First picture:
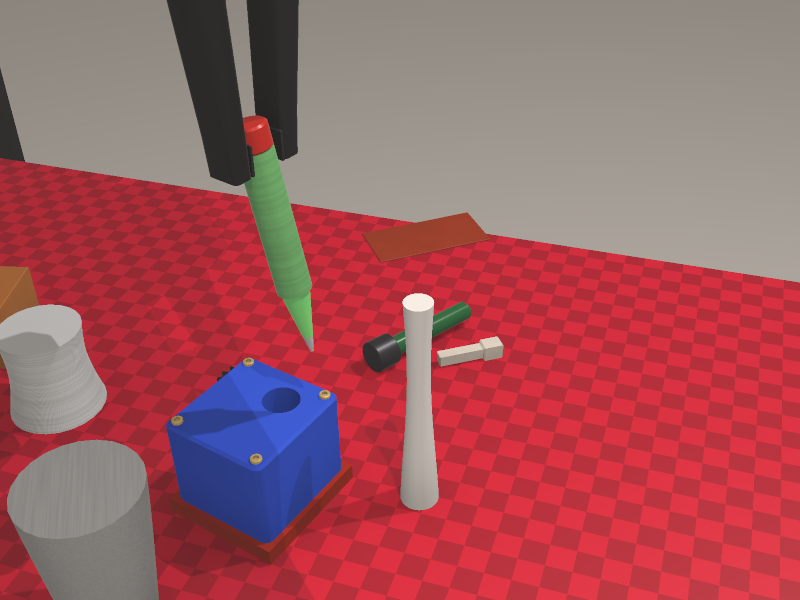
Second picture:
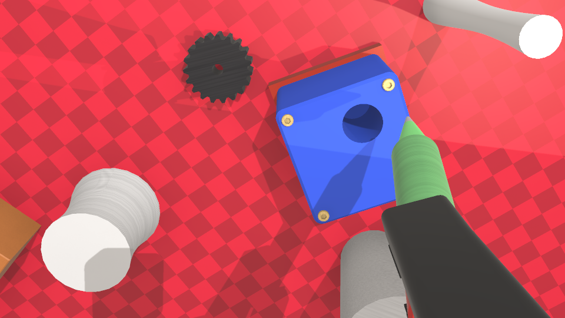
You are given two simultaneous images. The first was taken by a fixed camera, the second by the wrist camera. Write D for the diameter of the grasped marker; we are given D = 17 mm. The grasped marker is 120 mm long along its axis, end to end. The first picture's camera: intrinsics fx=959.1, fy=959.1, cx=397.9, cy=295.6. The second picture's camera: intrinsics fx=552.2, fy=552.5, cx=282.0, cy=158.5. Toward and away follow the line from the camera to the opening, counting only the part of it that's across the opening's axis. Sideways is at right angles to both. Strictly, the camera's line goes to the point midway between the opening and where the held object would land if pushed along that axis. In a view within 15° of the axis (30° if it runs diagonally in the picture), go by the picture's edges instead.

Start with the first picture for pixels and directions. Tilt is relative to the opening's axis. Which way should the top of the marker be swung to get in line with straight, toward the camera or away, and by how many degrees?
Toward the camera, 3°

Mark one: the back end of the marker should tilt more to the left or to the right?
right

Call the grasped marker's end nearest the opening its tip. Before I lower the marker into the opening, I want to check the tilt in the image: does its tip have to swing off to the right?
No

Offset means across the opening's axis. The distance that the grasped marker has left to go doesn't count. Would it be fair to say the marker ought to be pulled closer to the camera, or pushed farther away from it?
pushed

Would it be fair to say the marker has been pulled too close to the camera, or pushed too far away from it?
pulled

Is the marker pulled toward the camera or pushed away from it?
pulled

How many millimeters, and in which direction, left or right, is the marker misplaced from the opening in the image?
17.7 mm, right

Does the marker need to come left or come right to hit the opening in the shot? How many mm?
Left, 17.7 mm

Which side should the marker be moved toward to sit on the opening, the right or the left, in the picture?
left
